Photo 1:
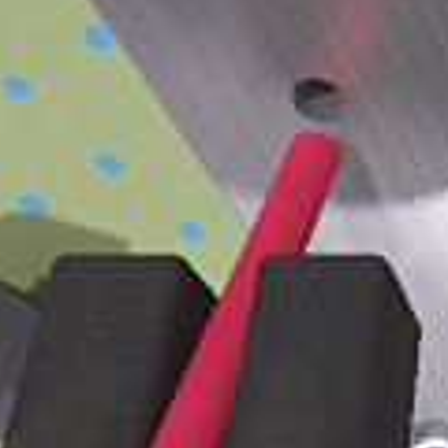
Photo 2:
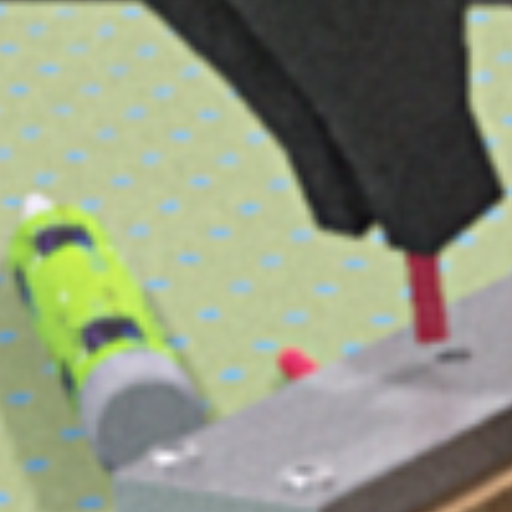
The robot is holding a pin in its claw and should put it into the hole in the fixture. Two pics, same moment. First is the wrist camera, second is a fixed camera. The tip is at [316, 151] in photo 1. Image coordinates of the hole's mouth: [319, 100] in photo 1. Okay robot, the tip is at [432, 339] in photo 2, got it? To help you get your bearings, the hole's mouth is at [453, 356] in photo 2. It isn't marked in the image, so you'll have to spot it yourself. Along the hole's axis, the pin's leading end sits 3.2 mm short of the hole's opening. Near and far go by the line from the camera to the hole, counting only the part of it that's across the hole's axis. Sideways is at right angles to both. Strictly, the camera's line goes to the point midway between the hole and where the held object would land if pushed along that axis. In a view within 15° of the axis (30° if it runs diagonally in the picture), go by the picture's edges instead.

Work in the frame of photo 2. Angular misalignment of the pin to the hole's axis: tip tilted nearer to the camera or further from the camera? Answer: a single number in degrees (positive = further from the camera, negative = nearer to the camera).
-1

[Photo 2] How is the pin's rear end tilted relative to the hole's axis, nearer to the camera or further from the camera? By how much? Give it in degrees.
further, 1 degree

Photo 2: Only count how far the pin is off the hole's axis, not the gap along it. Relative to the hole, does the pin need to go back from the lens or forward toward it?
Back from the lens, 2 mm.
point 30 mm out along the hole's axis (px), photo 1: [220, 351]
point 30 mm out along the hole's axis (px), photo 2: [437, 135]
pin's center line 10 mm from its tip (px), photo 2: [423, 265]
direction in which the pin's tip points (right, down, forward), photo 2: [0.11, 0.94, 0.34]
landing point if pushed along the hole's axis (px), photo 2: [434, 362]
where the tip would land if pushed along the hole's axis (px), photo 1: [324, 129]
